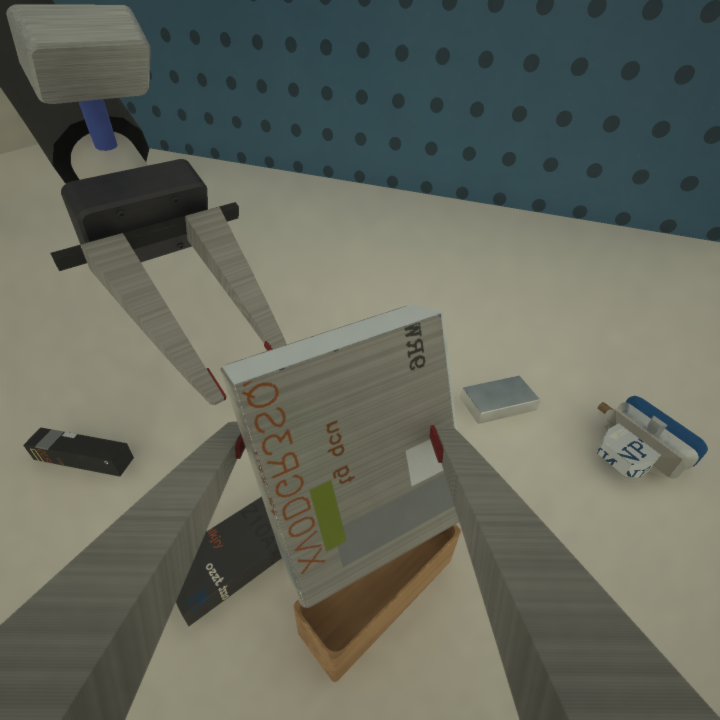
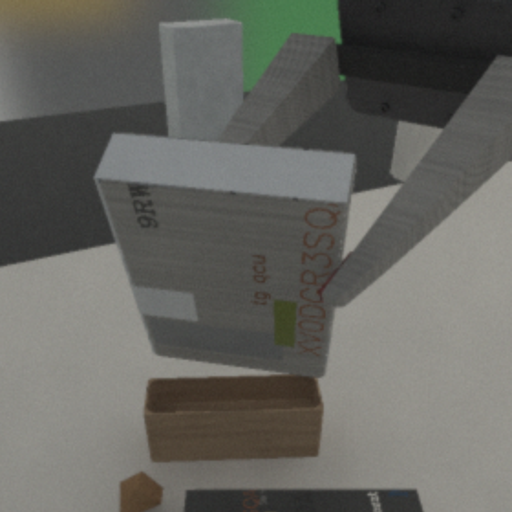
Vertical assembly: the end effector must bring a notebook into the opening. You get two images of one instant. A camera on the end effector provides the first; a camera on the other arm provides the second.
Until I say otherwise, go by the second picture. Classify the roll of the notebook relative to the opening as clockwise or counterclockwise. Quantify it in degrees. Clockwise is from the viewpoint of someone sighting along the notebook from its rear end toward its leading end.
14.0° clockwise
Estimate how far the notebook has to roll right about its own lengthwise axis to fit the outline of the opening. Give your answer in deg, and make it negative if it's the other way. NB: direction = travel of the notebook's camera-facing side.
14.0
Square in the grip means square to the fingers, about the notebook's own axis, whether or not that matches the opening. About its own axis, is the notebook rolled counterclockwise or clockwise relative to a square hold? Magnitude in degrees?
26.7° counterclockwise
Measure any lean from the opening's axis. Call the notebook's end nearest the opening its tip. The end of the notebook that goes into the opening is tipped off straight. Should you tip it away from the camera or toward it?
toward
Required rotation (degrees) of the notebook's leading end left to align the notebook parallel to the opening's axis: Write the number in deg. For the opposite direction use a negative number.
2.9
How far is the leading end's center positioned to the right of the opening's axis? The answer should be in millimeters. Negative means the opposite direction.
5
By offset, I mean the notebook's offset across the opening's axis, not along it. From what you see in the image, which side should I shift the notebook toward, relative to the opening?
The left
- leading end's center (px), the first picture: (379, 543)
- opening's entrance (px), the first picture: (383, 565)
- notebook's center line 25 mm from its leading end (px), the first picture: (369, 498)
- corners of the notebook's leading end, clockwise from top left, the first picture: (285, 571), (437, 491), (468, 517), (303, 611)
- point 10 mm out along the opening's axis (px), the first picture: (384, 555)
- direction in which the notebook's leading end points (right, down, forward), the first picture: [0.18, 0.91, 0.36]
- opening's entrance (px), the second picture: (233, 393)
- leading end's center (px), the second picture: (242, 346)
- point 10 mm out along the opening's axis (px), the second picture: (232, 376)
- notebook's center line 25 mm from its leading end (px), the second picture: (239, 312)
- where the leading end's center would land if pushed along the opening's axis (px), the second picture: (242, 393)
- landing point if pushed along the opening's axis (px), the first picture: (376, 571)
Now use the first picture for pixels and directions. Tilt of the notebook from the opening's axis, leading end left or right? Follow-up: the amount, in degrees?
14.7° right
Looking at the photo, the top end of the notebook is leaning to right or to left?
left
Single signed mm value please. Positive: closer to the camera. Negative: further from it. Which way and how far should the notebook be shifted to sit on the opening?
-4
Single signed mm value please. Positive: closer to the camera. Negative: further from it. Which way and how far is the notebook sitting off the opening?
4
